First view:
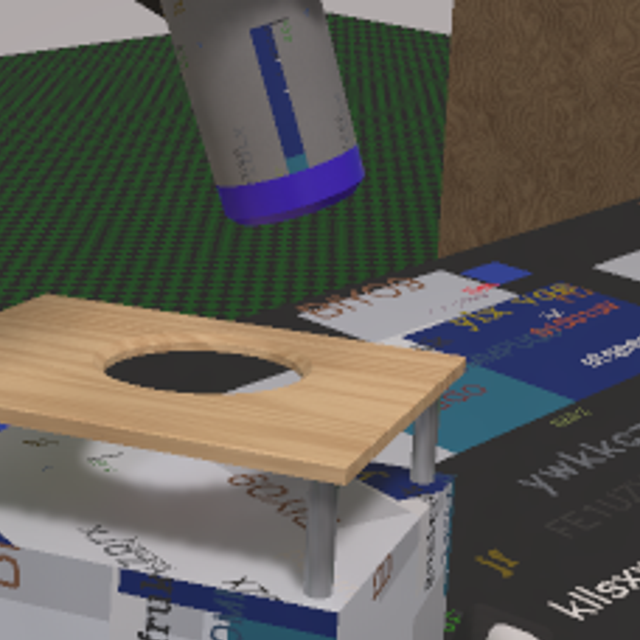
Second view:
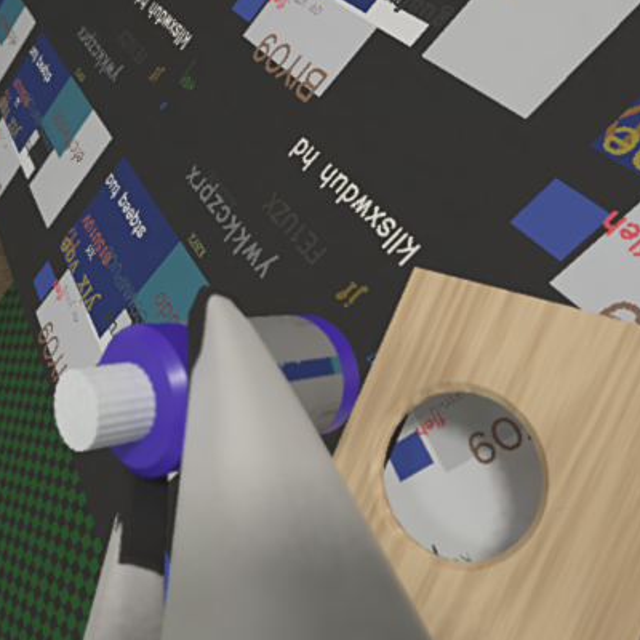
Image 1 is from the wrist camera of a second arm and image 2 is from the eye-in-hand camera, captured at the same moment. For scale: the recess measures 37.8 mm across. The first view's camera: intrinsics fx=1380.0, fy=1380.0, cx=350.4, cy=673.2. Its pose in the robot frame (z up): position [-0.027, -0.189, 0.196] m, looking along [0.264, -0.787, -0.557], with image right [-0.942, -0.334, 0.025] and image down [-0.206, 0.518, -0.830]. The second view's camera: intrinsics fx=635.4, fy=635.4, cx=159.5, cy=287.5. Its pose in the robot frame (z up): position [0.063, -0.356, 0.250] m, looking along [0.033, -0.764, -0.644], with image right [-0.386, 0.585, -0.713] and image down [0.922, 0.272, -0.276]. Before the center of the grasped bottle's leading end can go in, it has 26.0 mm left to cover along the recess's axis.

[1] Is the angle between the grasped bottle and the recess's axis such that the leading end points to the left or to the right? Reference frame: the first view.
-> Right
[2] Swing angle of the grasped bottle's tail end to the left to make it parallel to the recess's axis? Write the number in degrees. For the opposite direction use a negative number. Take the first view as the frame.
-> -18
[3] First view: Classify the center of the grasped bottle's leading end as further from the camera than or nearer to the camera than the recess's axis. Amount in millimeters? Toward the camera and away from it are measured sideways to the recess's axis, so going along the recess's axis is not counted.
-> Further, 21 mm
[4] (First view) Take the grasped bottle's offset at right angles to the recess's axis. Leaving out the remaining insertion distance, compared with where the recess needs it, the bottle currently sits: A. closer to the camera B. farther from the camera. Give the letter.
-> B
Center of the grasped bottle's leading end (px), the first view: (297, 203)
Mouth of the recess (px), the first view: (203, 361)
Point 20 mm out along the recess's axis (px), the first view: (204, 253)
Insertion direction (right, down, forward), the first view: [-0.06, 0.88, 0.47]
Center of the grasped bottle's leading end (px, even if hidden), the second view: (311, 373)
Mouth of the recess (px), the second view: (449, 471)
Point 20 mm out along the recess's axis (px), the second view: (401, 457)
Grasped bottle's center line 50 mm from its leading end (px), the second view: (148, 398)
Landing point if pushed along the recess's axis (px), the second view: (375, 396)
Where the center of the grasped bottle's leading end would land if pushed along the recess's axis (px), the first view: (292, 336)
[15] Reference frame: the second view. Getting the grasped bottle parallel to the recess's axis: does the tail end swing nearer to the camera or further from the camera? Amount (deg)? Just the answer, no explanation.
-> Further, 6°
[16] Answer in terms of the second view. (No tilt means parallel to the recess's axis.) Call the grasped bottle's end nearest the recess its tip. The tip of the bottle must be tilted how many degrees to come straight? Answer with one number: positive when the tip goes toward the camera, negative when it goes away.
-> +6°
